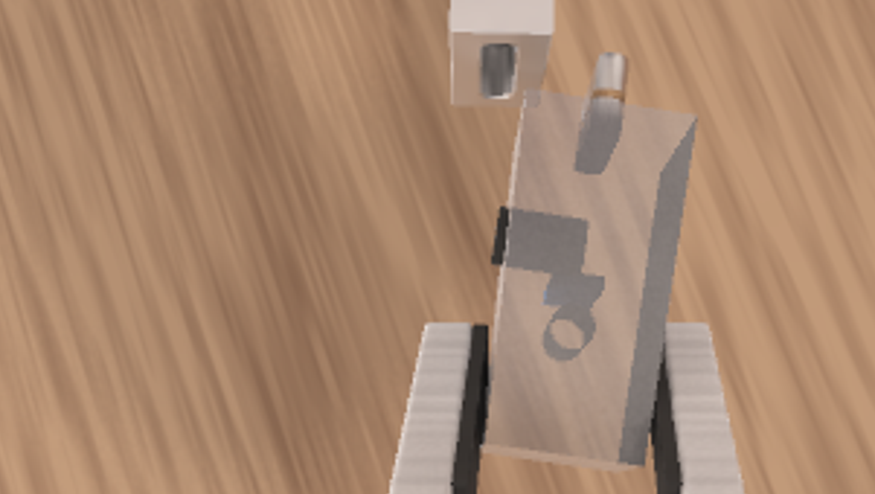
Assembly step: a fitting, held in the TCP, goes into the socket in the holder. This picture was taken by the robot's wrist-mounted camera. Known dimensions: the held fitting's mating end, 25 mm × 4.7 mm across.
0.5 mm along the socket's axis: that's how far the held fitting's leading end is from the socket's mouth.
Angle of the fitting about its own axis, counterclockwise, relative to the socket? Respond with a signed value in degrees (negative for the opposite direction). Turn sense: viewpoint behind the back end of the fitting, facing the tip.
-0.7

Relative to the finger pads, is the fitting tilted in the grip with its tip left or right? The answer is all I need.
right

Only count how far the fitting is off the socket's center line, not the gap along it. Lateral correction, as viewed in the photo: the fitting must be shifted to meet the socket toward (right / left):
Left

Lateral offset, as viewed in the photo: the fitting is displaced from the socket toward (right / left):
Right

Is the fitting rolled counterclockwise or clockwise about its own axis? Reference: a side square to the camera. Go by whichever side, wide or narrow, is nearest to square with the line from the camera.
clockwise

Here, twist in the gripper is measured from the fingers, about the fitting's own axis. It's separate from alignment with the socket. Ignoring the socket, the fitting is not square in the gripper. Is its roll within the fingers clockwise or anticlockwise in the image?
Clockwise

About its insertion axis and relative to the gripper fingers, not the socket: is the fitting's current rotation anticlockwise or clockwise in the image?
clockwise

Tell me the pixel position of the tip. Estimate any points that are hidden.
[605, 80]

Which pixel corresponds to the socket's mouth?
[498, 73]

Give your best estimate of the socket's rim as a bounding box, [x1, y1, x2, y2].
[480, 44, 517, 98]

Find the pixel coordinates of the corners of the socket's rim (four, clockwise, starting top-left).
[482, 44], [517, 45], [511, 98], [480, 97]

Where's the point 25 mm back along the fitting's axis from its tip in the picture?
[584, 237]

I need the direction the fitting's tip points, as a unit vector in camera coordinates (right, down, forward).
[0.13, -0.93, 0.34]

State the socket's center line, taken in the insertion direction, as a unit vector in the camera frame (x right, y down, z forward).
[-0.01, -0.95, 0.33]

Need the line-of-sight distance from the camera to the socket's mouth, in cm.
18.7 cm

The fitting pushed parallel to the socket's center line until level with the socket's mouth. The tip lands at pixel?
[605, 76]

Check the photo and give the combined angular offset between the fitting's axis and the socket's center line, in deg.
8.1
